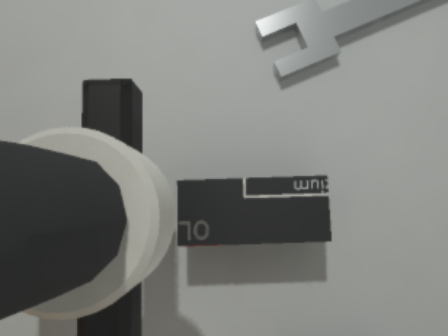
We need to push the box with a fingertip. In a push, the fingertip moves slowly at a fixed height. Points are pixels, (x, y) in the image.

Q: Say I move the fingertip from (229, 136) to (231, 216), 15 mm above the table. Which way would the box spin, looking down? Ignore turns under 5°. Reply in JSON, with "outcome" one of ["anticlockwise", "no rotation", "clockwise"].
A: {"outcome": "anticlockwise"}
